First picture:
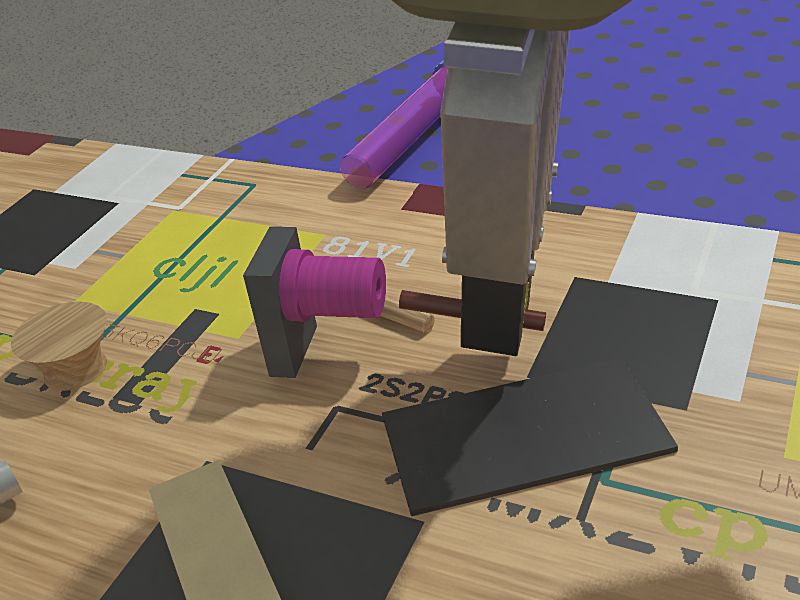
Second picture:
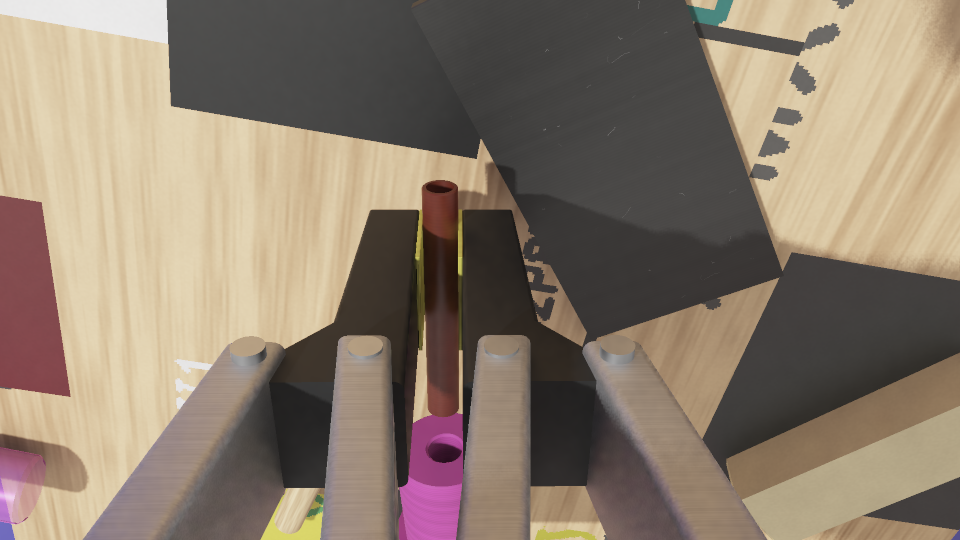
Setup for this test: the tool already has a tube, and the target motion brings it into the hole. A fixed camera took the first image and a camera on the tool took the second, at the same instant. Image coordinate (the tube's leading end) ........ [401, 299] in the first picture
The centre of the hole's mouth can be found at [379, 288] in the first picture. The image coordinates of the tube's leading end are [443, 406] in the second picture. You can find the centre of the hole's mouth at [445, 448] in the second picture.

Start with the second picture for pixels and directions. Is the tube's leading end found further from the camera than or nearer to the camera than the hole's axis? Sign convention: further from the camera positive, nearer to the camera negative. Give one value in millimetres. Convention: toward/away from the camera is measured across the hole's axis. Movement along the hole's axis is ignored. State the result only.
4

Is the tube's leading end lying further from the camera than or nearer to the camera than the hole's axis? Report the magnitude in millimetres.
4 mm further

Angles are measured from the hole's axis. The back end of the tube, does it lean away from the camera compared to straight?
Yes

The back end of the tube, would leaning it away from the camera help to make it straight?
No

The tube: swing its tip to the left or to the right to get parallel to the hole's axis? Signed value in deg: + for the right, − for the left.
4

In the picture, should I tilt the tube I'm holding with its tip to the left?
No
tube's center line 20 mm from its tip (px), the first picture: [461, 308]
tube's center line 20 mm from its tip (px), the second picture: [442, 321]
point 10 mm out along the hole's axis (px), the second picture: [441, 411]
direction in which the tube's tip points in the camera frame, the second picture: [-0.01, 0.86, 0.51]
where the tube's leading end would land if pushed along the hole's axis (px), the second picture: [445, 431]
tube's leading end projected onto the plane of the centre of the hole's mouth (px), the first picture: [380, 298]
